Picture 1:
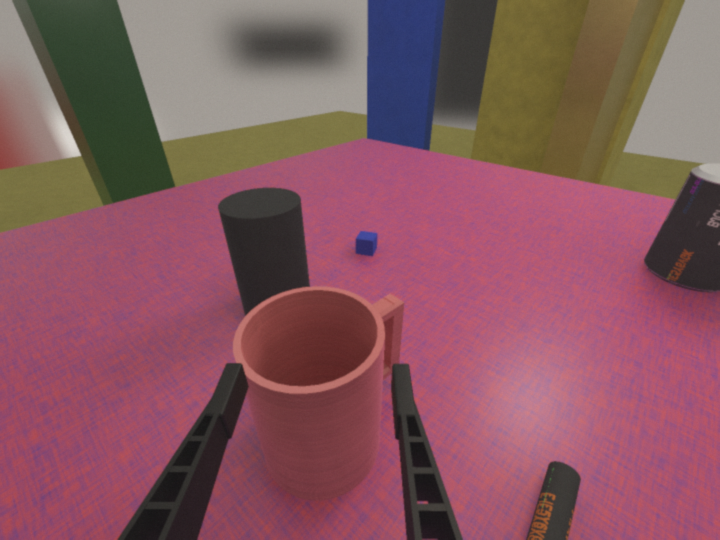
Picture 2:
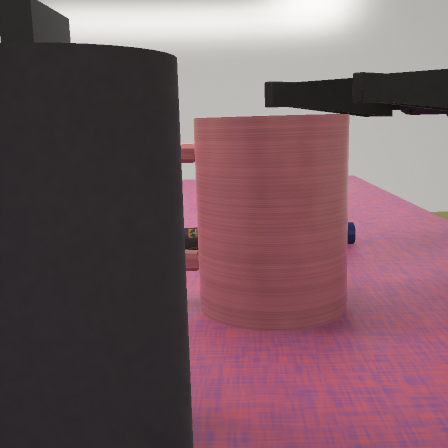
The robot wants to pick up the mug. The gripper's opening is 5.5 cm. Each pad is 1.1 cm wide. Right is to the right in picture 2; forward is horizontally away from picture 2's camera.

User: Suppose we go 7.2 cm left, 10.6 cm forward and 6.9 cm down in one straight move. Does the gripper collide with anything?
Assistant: No
